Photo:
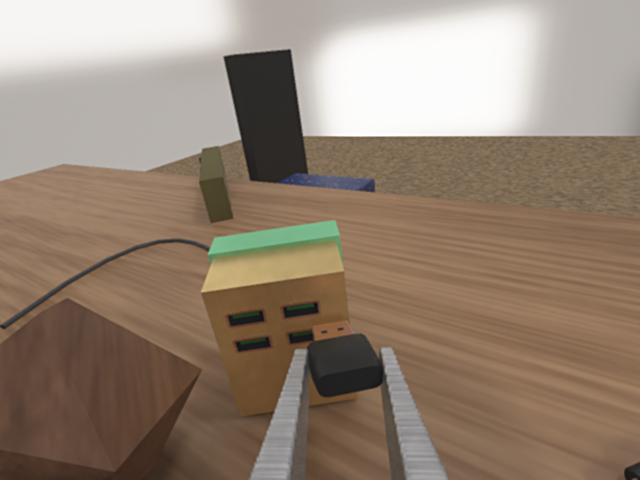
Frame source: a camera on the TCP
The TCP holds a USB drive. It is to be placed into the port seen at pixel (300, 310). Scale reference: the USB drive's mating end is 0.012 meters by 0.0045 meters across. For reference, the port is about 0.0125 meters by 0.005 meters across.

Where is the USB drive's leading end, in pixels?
(330, 329)
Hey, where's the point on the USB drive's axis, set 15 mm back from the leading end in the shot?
(339, 351)
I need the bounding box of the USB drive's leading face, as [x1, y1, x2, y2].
[311, 319, 348, 338]
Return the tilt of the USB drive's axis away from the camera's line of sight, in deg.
28
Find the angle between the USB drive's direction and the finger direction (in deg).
18
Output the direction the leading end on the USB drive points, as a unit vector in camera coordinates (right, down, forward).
[-0.15, -0.21, 0.97]
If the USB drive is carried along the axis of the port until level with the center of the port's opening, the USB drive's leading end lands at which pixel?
(326, 308)
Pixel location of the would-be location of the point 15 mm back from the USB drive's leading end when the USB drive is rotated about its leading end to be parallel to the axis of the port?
(335, 362)
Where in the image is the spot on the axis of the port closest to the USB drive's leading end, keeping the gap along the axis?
(302, 330)
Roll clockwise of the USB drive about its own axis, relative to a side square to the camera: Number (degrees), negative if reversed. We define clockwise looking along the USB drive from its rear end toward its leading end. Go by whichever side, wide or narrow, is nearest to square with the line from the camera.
+13
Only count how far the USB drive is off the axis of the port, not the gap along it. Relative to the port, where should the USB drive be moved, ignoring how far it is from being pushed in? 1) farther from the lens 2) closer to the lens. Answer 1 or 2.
2
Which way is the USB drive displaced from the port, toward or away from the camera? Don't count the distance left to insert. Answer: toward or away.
away
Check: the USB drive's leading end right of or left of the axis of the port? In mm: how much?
9.3 mm right
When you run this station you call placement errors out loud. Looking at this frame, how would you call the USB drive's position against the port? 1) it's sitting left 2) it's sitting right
2
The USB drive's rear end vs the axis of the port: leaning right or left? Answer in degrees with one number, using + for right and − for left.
+5
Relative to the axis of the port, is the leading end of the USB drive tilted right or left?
left
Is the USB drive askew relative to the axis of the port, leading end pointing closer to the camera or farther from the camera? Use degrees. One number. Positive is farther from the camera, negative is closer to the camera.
+13
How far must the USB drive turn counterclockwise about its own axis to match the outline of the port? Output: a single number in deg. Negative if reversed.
+2
